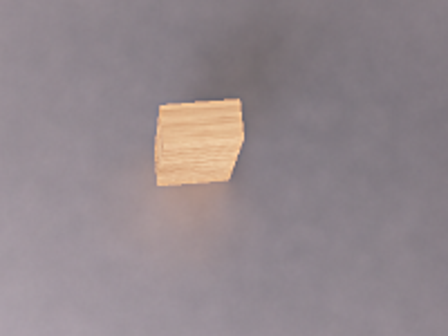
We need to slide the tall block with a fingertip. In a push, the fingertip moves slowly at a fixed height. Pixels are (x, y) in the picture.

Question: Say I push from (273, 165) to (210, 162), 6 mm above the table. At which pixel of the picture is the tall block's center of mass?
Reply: (196, 145)

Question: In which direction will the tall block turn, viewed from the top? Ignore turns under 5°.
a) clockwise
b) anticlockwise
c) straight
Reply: c
